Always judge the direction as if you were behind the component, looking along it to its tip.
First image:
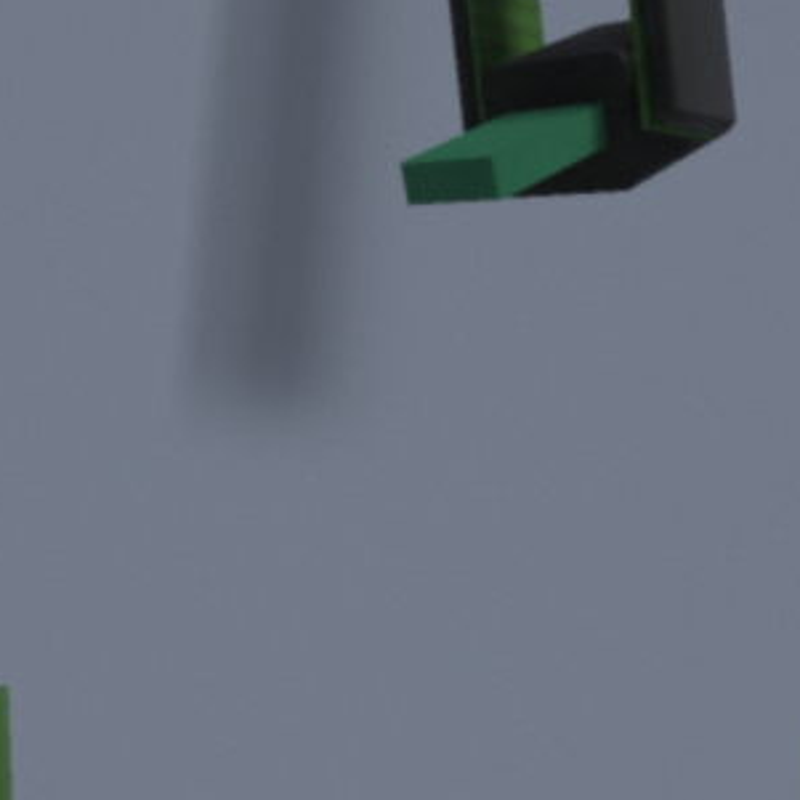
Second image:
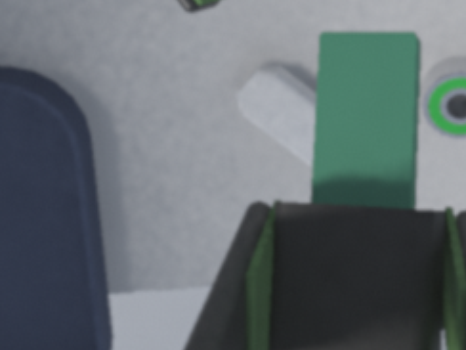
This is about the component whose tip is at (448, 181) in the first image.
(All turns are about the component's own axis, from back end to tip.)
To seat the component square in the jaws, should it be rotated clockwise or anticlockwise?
clockwise
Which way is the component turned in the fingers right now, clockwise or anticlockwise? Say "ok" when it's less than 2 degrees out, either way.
anticlockwise
